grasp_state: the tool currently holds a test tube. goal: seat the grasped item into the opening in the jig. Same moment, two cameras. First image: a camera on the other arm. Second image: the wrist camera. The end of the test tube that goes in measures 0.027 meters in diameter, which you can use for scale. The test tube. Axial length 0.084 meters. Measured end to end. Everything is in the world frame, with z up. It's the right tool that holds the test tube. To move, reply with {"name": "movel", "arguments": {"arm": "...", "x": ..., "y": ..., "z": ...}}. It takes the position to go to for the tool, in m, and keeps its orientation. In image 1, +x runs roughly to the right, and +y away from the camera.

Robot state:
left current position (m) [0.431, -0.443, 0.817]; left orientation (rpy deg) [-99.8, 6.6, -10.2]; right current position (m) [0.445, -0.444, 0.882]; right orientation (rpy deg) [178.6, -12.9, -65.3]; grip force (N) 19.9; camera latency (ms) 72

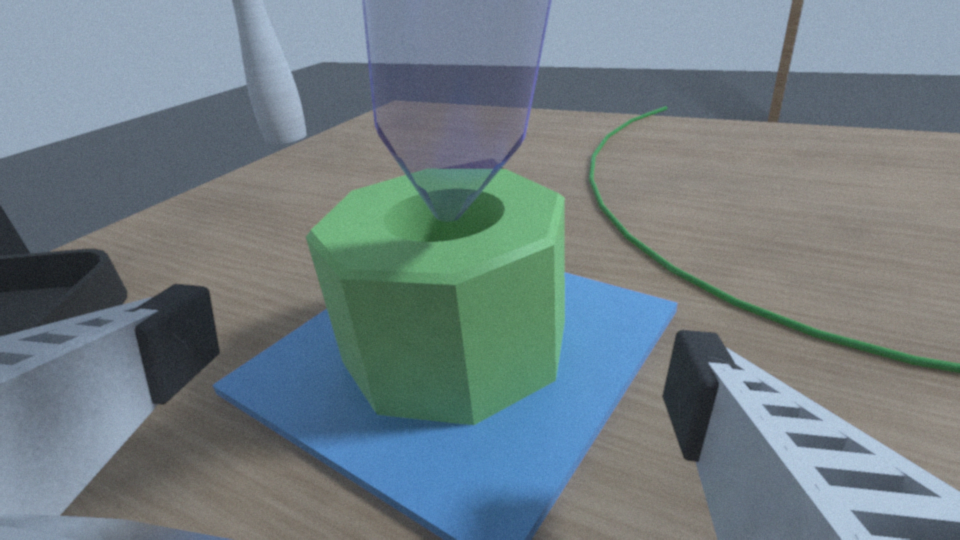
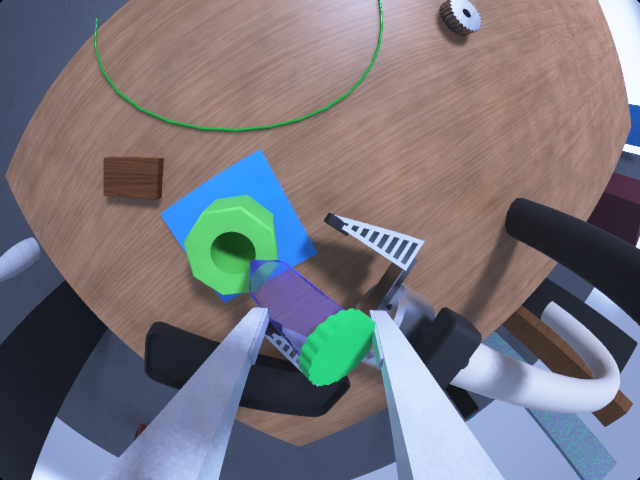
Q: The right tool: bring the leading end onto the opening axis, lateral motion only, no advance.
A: {"name": "movel", "arguments": {"arm": "right", "x": 0.443, "y": -0.429, "z": 0.882}}
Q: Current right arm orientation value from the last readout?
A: [178.6, -12.9, -65.3]
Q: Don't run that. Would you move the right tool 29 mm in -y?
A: {"name": "movel", "arguments": {"arm": "right", "x": 0.445, "y": -0.473, "z": 0.882}}
